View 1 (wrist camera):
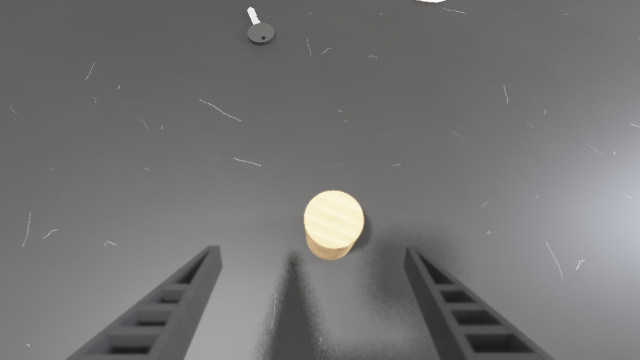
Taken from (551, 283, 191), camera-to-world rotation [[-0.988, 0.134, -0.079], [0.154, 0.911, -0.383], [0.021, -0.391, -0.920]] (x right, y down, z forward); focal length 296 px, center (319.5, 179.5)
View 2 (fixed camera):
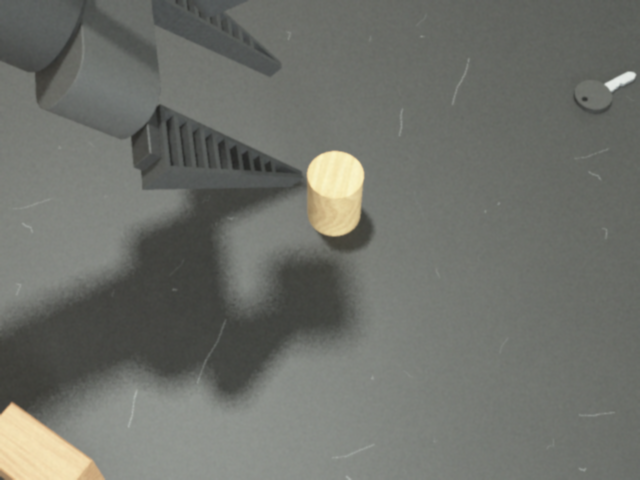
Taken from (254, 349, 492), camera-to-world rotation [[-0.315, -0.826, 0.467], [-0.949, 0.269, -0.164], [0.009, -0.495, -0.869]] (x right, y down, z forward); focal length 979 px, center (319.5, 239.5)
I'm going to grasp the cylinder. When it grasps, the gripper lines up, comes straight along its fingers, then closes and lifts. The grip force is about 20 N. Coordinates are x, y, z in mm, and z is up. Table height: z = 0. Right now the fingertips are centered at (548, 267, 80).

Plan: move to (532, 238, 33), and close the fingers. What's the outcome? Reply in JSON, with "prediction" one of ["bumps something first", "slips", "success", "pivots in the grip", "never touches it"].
{"prediction": "success"}
